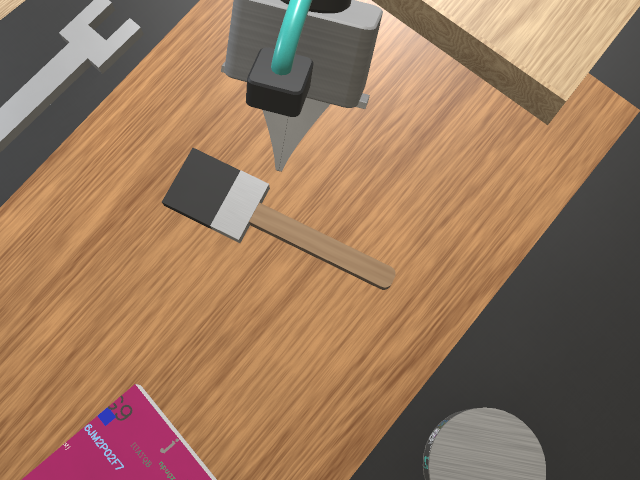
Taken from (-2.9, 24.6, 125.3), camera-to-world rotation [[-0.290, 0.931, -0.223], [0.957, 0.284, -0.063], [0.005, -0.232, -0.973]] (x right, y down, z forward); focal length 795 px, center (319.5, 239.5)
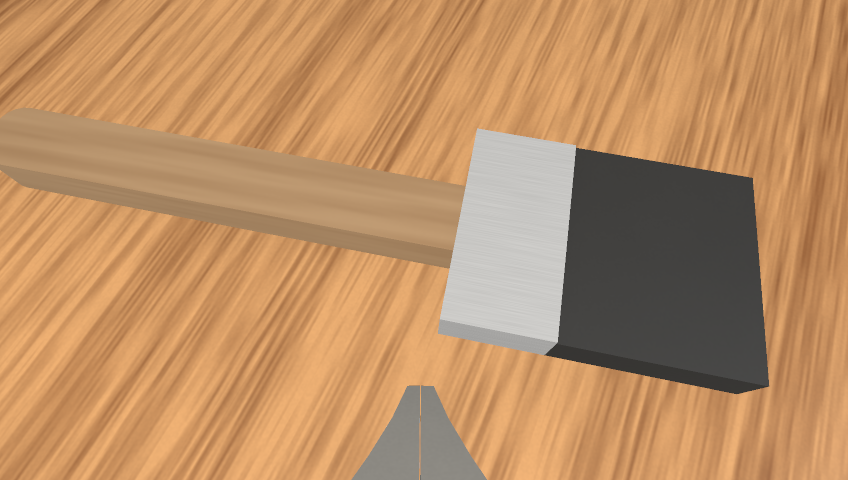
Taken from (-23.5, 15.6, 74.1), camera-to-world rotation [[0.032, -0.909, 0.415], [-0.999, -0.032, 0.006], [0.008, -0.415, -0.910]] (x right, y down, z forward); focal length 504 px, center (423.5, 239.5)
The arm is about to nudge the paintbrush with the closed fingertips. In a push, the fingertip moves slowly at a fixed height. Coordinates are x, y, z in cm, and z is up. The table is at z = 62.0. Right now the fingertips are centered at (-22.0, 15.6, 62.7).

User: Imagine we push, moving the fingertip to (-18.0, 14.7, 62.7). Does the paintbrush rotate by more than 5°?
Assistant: Yes.

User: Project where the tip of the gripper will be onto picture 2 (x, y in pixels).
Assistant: (461, 229)

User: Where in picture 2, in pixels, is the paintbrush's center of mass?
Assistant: (445, 225)
